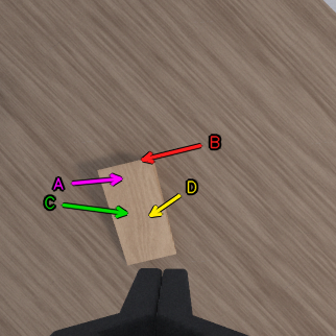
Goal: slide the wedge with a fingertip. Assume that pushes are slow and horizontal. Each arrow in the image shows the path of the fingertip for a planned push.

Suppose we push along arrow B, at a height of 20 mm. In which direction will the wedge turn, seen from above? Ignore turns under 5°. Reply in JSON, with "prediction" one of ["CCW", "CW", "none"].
{"prediction": "CCW"}
